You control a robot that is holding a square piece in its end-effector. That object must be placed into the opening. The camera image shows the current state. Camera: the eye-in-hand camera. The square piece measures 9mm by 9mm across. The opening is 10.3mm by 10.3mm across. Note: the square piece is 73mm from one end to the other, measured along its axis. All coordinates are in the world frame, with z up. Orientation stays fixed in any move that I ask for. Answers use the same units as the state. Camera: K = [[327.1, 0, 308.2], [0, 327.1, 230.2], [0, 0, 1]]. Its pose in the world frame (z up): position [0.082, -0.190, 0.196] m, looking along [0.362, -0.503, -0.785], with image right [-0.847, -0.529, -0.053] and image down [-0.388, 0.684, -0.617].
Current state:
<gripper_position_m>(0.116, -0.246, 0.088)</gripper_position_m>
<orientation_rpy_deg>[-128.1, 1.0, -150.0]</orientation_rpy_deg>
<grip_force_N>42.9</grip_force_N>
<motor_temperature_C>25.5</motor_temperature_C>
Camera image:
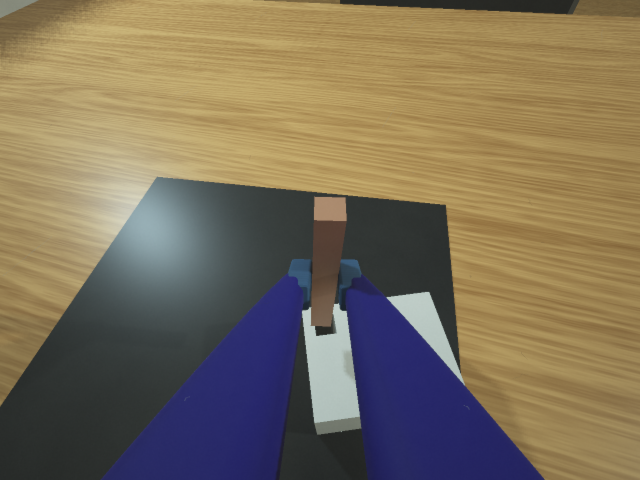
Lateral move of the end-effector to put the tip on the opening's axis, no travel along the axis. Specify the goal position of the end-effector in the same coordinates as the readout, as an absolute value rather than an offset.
(0.116, -0.249, 0.088)
